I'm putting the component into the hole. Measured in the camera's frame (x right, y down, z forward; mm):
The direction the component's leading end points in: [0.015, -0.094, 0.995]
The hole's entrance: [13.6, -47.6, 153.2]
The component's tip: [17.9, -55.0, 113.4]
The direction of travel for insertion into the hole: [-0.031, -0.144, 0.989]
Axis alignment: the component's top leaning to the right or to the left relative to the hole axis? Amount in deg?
3 degrees left
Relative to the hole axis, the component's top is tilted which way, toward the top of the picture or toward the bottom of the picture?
up
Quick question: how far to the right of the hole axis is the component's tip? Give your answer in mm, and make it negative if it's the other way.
3.2
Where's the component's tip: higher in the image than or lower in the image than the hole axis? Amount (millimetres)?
13.0 mm higher
